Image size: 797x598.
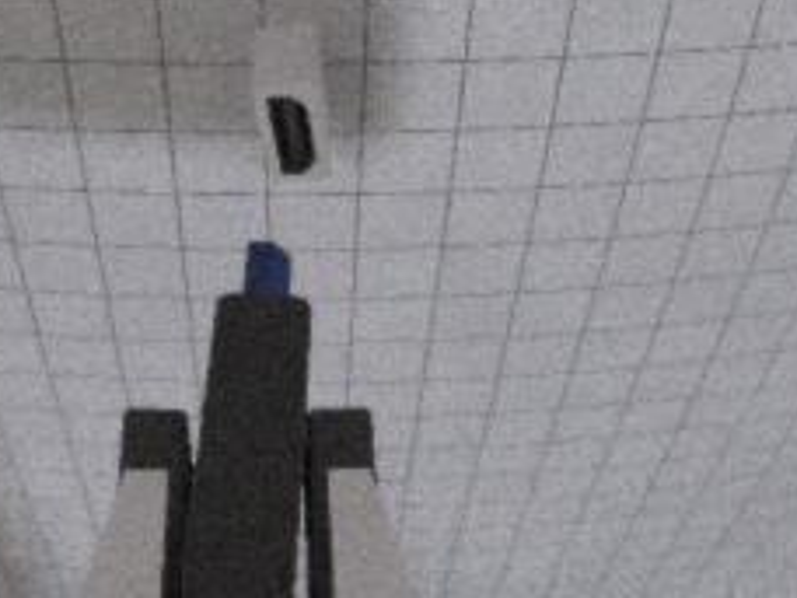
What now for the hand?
Tilt the held item's rear end 2 degrees to the right and 2 degrees away from the viewer, pivoting on its tip. Twist it 9 degrees anticlockwise, as seen from its rear end. Shift the held item 2.3 mm to the right and 3.1 mm away from the viewer. Then push it straight in.

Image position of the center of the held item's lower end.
(269, 282)

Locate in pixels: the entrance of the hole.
(292, 136)

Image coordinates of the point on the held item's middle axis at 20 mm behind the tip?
(255, 441)

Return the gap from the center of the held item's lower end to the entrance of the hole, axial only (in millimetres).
24.5 mm

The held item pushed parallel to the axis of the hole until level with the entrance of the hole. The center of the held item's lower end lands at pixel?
(273, 118)

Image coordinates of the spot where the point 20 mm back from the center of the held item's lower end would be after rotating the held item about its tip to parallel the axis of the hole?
(264, 445)

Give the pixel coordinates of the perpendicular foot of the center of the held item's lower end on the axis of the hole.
(291, 299)
